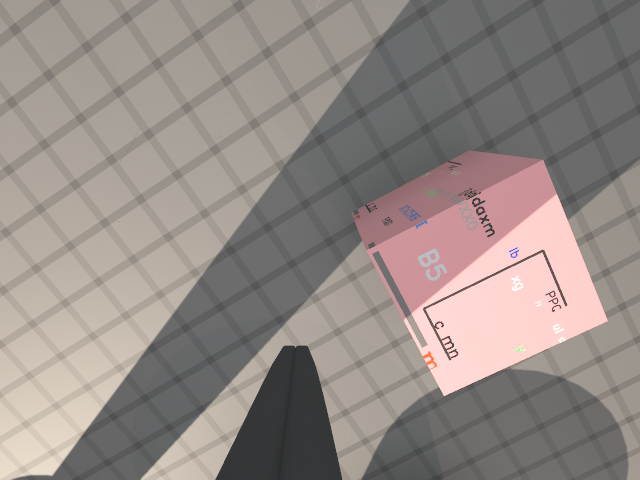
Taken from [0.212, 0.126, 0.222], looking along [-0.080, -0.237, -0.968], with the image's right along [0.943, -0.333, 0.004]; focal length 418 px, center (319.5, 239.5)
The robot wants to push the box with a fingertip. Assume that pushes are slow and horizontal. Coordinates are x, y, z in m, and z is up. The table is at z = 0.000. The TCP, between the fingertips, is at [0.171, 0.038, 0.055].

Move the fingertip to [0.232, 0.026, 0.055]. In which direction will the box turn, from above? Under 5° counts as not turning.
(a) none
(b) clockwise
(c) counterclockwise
c

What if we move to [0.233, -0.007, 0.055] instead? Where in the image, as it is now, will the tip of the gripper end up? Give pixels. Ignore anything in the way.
[459, 399]

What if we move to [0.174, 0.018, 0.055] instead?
[317, 391]
